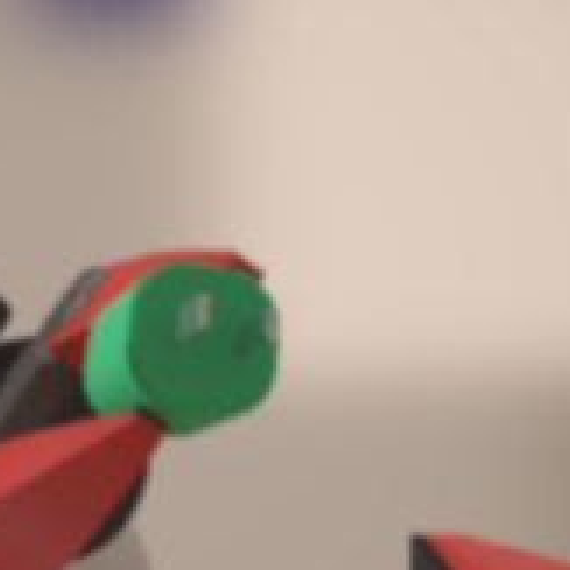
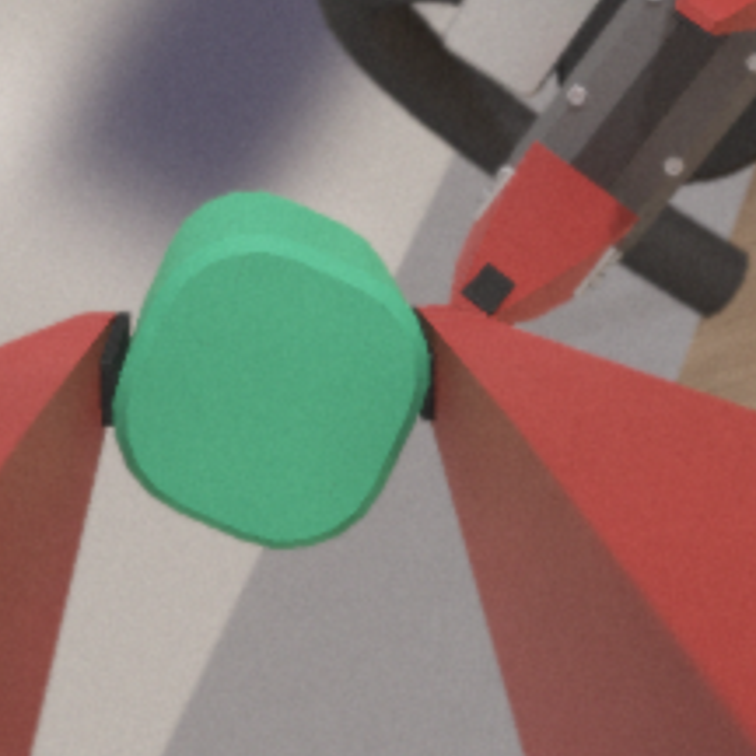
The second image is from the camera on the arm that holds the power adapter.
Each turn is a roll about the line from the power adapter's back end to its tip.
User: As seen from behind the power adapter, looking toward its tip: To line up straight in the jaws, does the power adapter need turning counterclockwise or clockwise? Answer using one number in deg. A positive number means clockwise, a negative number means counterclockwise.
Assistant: -26
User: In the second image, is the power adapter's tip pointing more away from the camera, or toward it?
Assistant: away
